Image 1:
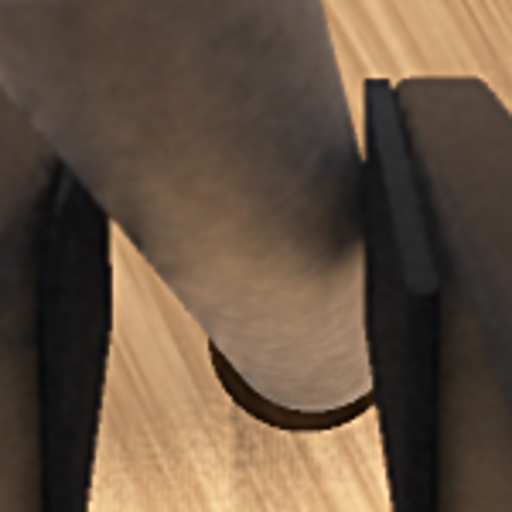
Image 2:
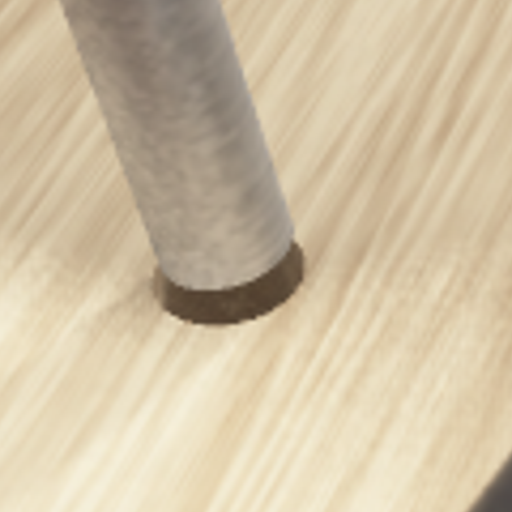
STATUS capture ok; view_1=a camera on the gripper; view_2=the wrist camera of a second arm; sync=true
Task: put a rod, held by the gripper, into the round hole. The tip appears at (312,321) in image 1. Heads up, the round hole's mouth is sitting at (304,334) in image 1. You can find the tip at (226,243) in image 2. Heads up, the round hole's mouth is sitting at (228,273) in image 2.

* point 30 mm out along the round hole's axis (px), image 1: (302,200)
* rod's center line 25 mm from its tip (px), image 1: (271,240)
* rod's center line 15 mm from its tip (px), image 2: (170,84)
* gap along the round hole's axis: 3.3 mm
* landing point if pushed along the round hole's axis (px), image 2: (233,275)
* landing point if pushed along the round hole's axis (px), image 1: (312,333)

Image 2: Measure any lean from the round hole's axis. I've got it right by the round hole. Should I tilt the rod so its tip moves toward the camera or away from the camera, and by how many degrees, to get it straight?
Tip away from the camera, 2°

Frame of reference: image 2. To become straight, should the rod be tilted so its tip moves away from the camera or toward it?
It should be tilted so its tip moves away from the camera.

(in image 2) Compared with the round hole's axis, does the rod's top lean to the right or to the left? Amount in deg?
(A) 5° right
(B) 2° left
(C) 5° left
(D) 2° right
C

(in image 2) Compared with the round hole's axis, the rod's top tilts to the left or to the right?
left
